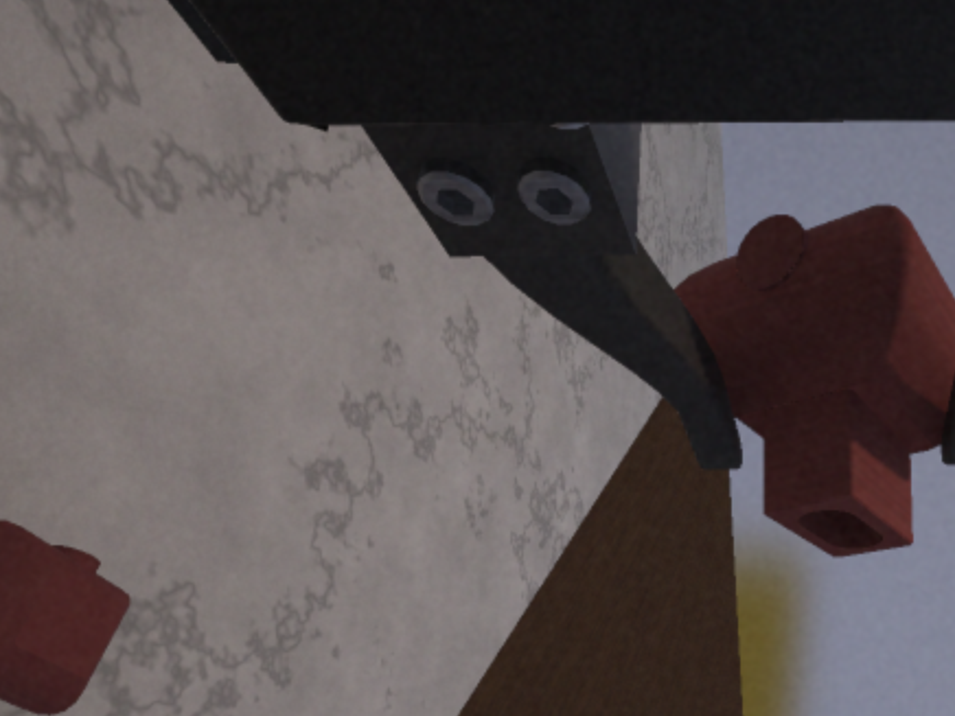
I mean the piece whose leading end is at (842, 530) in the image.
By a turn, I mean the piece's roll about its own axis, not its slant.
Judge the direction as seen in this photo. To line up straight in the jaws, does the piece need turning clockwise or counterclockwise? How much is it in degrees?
Clockwise, 26.1 degrees
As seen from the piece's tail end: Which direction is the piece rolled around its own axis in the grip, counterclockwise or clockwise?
Clockwise
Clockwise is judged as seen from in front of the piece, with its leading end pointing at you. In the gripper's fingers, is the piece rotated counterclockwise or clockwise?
Counterclockwise
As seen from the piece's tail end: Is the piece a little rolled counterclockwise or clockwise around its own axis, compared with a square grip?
Clockwise
